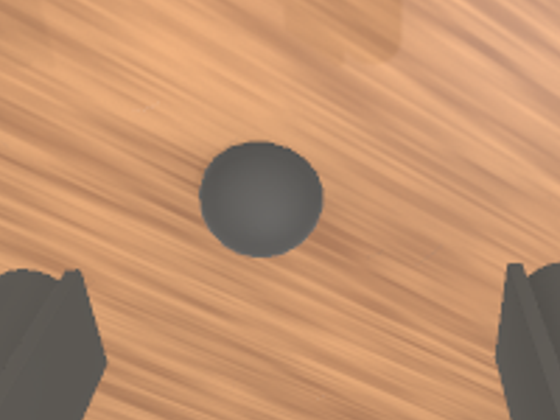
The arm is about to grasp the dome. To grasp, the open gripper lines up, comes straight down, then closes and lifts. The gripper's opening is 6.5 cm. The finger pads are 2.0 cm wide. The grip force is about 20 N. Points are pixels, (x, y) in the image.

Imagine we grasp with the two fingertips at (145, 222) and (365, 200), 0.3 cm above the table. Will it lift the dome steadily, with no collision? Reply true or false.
true
